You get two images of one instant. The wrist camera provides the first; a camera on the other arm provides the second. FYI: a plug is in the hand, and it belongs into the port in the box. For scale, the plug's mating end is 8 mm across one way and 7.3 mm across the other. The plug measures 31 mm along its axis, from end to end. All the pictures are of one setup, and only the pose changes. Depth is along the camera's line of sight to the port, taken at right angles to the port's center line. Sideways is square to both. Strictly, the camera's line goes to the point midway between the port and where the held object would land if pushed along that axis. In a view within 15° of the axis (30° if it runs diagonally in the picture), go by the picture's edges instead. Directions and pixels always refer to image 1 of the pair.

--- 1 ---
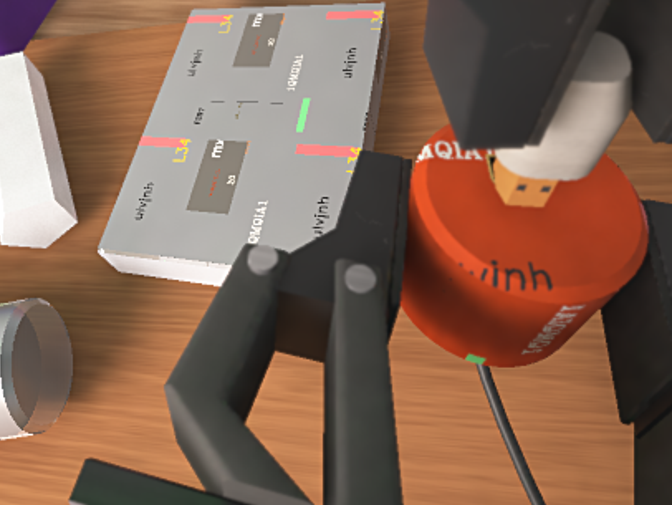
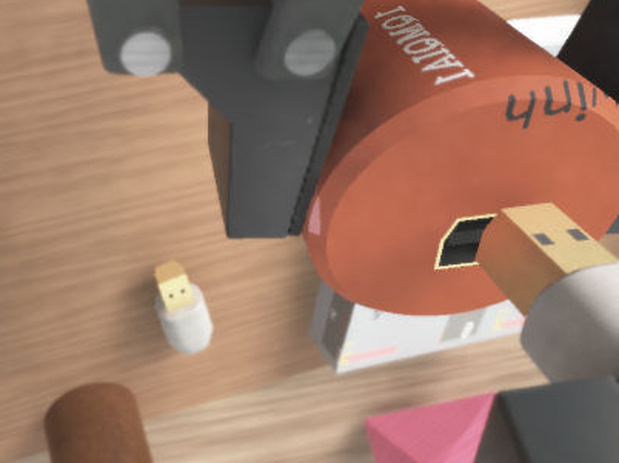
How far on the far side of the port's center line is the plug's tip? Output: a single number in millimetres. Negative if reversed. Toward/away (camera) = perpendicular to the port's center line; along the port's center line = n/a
-4.8

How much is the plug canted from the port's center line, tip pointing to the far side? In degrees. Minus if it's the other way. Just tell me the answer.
5
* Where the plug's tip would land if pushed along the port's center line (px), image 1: (514, 198)

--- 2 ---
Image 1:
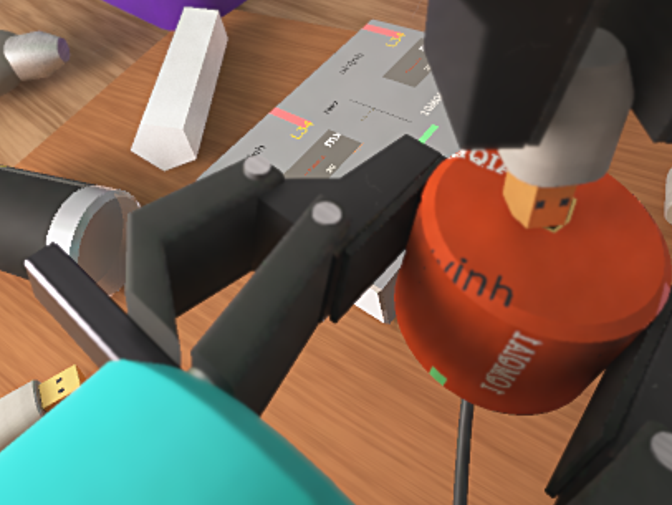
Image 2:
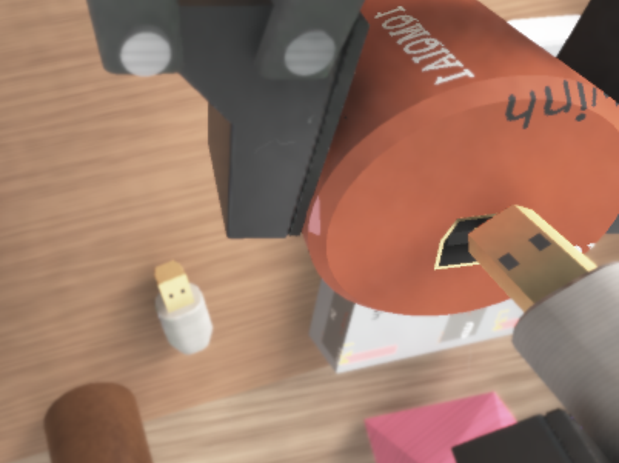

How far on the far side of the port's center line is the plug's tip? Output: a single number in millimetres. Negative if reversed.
-3.7
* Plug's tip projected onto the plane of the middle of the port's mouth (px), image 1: (530, 219)
